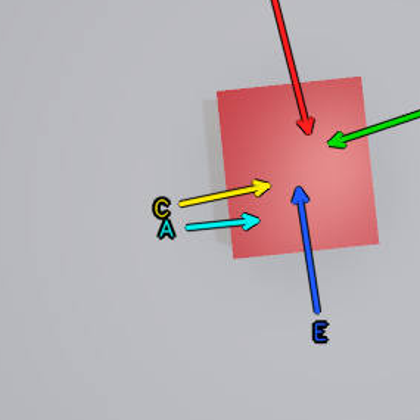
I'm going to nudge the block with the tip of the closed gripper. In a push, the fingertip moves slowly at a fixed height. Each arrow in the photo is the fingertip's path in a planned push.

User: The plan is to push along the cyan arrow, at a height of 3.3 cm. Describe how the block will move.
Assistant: It slides, and turns counterclockwise by about 15° (seen from above).
